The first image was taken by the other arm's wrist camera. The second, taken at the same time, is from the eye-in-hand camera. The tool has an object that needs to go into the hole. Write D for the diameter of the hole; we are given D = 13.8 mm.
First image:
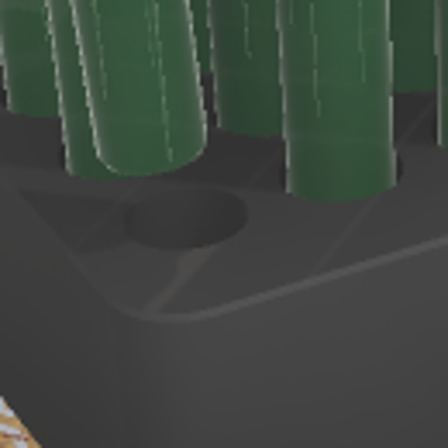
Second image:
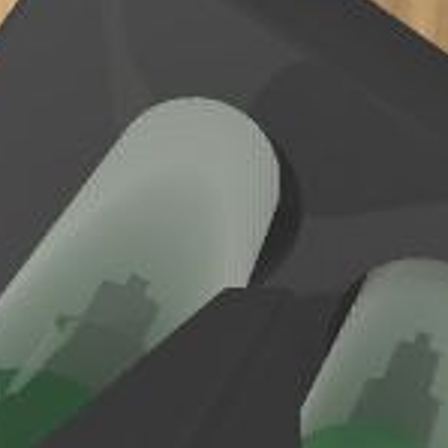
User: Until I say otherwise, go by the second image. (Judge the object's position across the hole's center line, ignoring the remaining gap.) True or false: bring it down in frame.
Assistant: True
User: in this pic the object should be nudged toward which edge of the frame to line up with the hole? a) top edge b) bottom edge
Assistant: b
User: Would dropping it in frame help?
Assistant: Yes
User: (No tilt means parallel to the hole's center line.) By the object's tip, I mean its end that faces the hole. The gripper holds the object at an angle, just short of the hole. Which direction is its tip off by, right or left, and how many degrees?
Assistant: Left, 3.7 degrees
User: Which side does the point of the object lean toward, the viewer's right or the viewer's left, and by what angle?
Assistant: The viewer's left, 3.7°
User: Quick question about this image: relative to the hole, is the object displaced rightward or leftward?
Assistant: It's displaced rightward.
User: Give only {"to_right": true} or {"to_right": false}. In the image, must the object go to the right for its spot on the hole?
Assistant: {"to_right": false}
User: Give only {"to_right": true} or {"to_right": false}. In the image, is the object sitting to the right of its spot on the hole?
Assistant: {"to_right": true}
